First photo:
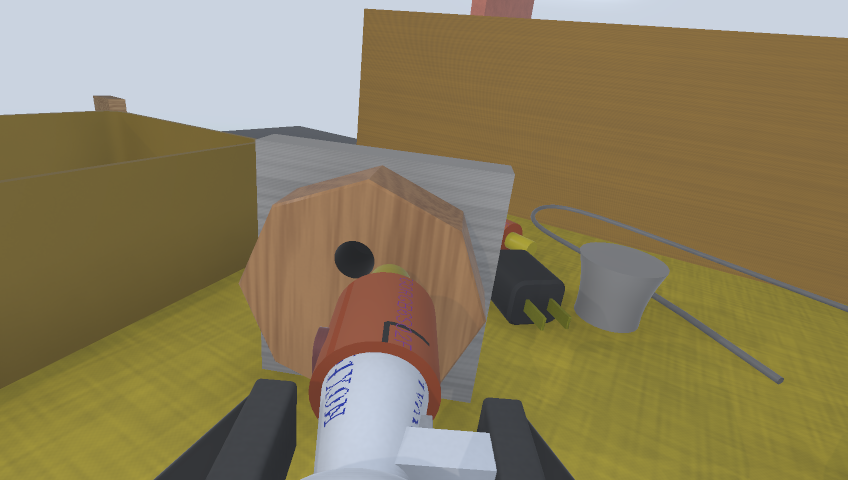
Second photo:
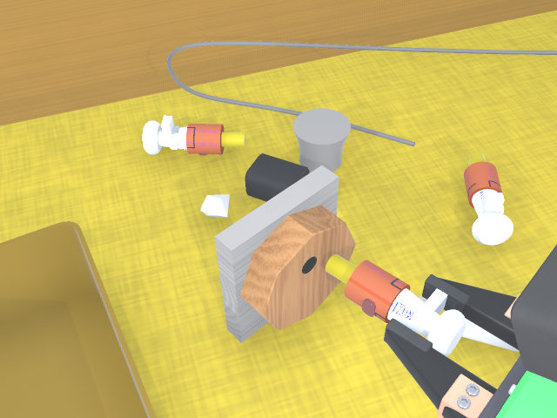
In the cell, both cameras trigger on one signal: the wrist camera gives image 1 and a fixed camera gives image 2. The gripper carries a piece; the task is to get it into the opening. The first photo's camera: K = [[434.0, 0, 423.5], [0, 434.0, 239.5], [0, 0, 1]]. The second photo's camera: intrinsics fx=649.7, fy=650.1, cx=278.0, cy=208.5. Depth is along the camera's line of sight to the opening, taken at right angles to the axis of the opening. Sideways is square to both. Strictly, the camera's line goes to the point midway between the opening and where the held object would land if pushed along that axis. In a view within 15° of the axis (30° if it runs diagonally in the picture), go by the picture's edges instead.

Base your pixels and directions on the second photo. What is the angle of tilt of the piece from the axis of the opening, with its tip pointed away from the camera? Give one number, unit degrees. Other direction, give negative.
-3

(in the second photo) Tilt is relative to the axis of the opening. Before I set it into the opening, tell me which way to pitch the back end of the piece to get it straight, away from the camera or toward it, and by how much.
Toward the camera by 3°

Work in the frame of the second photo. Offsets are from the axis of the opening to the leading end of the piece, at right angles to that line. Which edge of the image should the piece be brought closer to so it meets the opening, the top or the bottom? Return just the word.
bottom

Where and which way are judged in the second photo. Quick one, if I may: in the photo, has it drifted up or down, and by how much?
Up, 9 mm

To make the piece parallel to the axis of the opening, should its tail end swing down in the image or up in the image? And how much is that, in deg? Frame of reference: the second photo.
Down, 6°

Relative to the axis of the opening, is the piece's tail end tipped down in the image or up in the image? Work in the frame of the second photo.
Up

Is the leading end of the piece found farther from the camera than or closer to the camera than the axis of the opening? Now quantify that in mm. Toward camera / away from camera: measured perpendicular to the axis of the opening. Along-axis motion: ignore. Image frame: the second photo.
Farther, 8 mm

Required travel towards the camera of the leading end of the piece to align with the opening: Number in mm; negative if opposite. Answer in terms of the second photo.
8

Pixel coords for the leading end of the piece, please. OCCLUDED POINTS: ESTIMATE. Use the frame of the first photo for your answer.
(389, 282)

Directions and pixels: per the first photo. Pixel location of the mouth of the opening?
(354, 260)

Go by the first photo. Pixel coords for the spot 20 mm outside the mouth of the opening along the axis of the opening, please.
(333, 293)

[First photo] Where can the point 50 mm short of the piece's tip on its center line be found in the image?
(371, 426)

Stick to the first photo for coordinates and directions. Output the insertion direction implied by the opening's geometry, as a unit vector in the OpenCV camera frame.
[0.10, -0.36, 0.93]

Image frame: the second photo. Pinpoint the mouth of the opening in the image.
(309, 265)

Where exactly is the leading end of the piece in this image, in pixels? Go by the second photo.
(331, 262)

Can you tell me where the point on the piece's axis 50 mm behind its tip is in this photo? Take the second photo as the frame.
(408, 310)

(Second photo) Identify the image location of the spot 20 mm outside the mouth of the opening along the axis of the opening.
(336, 286)

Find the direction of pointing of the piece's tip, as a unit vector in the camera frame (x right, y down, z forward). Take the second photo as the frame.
[-0.76, -0.46, 0.46]

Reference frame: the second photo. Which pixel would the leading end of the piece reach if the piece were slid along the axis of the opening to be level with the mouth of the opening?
(323, 256)

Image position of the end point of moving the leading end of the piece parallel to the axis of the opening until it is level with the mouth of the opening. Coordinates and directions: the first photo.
(393, 272)
